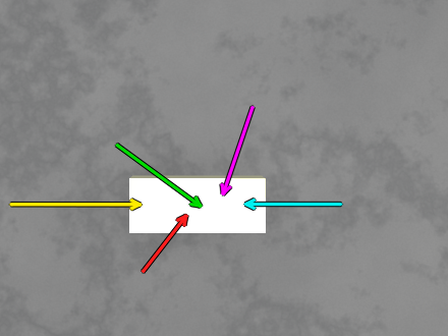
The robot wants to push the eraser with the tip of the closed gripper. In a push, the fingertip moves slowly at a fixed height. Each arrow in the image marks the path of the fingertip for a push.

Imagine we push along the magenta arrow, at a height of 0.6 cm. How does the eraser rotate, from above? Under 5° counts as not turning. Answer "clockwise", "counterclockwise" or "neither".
clockwise
